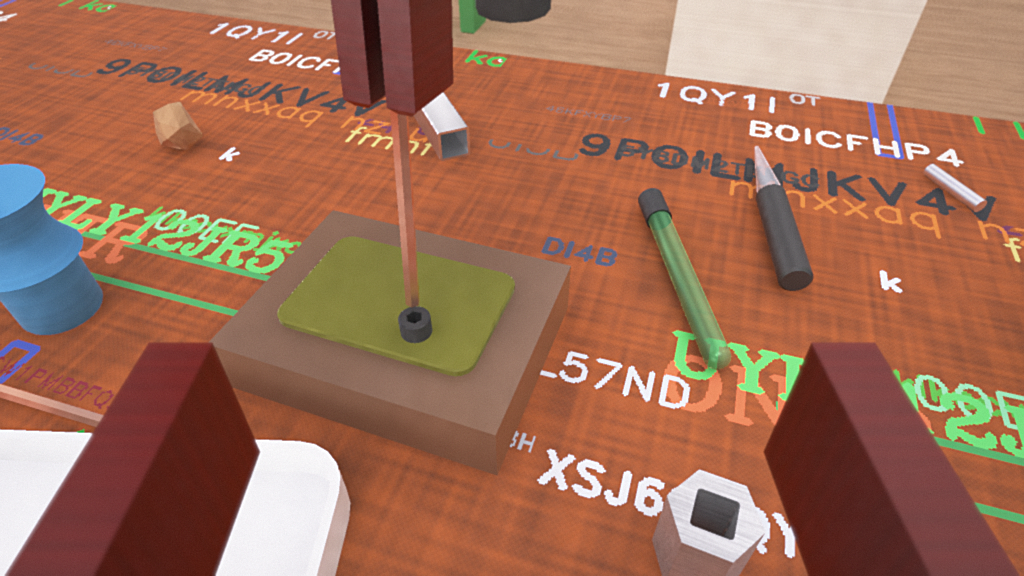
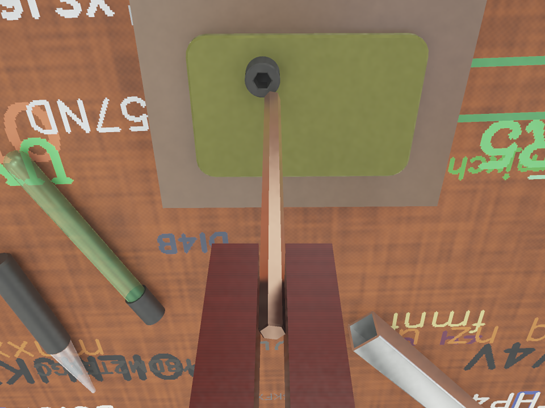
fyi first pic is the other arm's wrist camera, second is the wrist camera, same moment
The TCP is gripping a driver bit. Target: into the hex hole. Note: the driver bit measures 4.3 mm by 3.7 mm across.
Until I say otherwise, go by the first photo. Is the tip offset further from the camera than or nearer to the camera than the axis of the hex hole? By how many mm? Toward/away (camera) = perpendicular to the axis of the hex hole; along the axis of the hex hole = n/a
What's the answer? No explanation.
Further, 5.2 mm
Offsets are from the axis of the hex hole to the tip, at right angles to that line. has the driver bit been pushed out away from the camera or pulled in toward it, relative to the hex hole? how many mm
pushed out away from the camera, 5.2 mm
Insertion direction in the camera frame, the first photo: [0.01, 0.72, 0.70]
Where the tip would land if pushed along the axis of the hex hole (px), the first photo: (413, 304)
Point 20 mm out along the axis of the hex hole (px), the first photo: (405, 265)
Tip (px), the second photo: (272, 97)
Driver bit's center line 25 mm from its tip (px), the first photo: (407, 231)
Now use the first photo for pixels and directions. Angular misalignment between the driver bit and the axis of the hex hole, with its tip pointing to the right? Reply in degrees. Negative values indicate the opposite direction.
-4
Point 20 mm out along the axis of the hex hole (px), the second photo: (261, 110)
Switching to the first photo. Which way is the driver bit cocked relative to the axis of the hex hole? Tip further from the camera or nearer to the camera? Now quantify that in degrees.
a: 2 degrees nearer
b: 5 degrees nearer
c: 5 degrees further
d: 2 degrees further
b
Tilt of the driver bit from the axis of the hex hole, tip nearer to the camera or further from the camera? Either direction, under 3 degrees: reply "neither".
Nearer
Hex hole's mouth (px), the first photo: (414, 316)
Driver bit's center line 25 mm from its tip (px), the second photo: (272, 150)
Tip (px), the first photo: (412, 303)
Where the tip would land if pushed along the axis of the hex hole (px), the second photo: (272, 97)
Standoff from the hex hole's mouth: 0.3 mm
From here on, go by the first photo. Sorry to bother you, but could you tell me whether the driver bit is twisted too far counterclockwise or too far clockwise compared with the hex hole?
Clockwise
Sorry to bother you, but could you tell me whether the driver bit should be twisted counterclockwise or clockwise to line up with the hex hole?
Counterclockwise
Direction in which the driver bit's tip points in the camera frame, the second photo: [0.00, -0.65, 0.76]
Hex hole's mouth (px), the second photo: (262, 81)
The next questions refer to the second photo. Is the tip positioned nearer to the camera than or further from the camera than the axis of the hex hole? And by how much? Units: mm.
Further, 4.5 mm
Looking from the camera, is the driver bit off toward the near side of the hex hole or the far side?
Far side
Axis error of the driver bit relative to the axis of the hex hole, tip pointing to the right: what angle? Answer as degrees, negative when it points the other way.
1
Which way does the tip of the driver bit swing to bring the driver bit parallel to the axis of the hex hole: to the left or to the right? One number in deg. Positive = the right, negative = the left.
-1
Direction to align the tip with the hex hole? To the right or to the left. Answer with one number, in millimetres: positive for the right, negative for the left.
-2.6
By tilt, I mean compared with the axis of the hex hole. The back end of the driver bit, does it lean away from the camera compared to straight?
Yes
